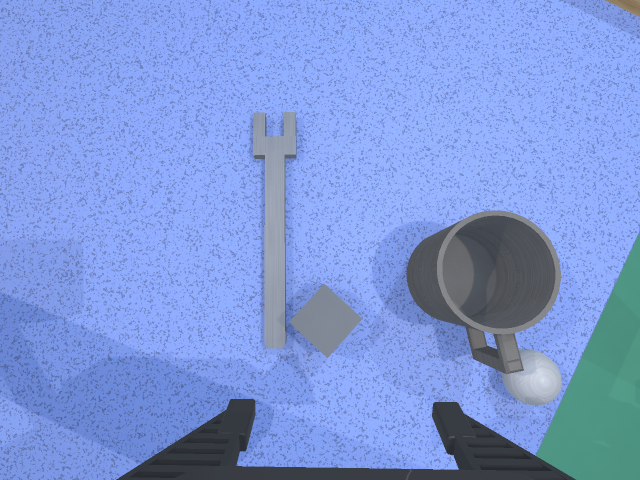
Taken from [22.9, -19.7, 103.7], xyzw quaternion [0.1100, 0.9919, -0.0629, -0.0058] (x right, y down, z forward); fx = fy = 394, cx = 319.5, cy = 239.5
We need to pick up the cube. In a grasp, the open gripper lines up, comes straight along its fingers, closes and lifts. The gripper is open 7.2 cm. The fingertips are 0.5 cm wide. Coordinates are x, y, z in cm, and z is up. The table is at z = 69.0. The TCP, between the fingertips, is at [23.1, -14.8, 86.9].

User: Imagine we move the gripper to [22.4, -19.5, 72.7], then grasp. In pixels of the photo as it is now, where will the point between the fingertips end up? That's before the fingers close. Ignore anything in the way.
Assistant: [328, 291]

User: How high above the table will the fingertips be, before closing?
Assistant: 3.7 cm

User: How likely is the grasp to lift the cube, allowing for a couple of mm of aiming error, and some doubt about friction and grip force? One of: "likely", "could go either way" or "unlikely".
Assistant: unlikely
